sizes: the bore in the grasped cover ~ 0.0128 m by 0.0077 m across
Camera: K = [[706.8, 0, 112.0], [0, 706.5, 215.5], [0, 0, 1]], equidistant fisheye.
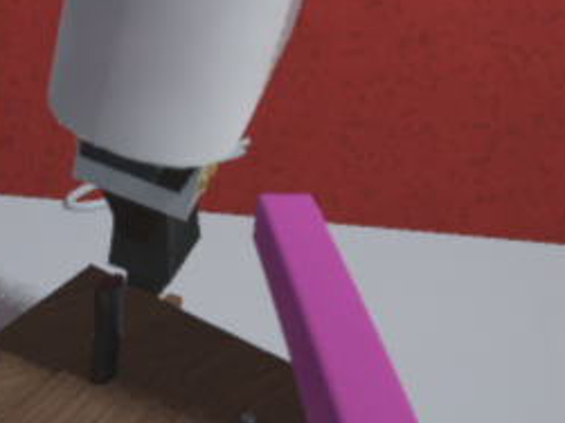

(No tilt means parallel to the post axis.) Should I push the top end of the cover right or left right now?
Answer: Right

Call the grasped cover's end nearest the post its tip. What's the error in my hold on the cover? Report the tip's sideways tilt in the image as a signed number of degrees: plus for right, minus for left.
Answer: 4.2°

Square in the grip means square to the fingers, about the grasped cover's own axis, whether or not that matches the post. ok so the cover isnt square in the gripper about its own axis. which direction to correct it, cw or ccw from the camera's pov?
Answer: ccw

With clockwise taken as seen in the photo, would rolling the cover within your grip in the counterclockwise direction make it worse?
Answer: No

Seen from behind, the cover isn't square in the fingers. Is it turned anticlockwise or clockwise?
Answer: clockwise

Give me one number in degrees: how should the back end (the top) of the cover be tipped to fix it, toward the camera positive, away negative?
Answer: -7.8°

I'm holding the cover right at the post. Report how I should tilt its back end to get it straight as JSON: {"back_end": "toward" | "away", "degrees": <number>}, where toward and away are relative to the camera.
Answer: {"back_end": "away", "degrees": 7.8}

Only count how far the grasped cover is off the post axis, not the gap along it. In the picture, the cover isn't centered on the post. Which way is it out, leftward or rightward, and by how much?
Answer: Rightward, 13.2 mm

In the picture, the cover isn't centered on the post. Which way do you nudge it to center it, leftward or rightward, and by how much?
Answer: Leftward, 13.2 mm

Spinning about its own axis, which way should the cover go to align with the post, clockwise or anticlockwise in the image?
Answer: It should go clockwise.

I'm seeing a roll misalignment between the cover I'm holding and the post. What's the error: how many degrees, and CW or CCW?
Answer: 8.4° CCW
